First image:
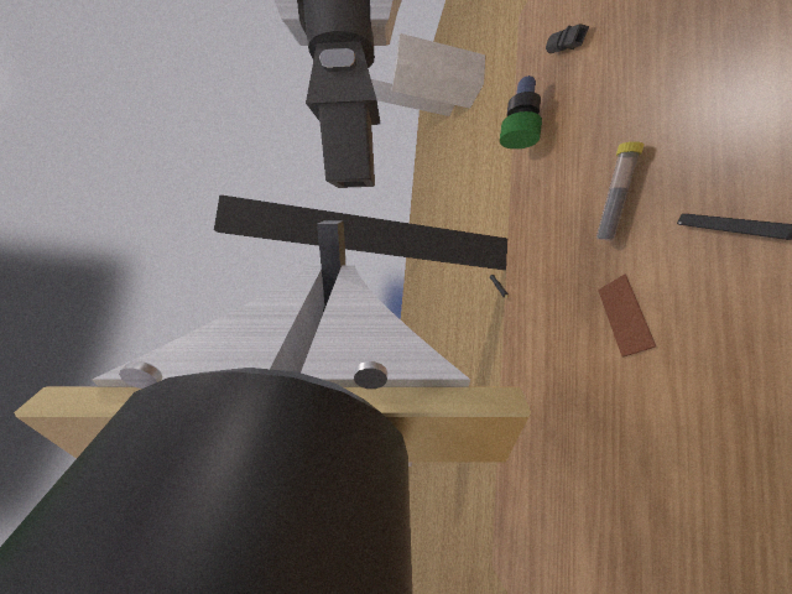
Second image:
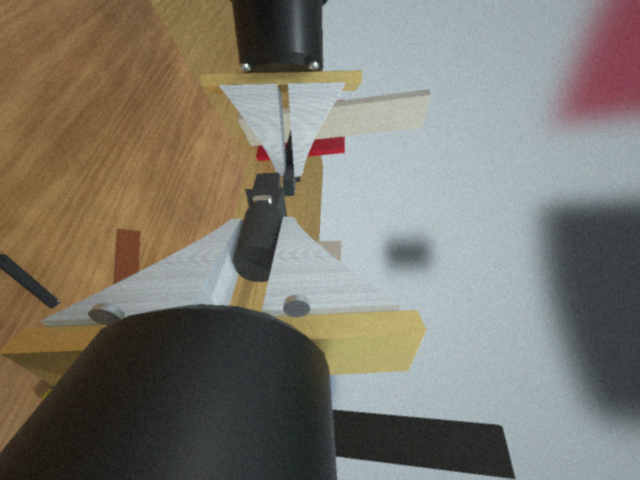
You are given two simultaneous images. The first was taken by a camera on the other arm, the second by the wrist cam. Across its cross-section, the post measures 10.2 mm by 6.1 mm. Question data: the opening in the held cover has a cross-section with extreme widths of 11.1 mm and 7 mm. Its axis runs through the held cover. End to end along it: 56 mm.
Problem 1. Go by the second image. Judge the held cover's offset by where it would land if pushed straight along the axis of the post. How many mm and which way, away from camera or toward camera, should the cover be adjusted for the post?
3.0 mm away from the camera.
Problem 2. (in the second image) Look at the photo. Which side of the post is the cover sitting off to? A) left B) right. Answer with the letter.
A
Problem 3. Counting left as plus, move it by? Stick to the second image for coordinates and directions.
-9.9 mm
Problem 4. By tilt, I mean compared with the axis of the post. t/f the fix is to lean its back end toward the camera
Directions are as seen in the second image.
true
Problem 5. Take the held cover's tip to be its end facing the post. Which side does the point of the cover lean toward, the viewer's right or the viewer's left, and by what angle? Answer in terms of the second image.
The viewer's left, 4°
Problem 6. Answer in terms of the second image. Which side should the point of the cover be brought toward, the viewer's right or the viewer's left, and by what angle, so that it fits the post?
The viewer's right, 4°
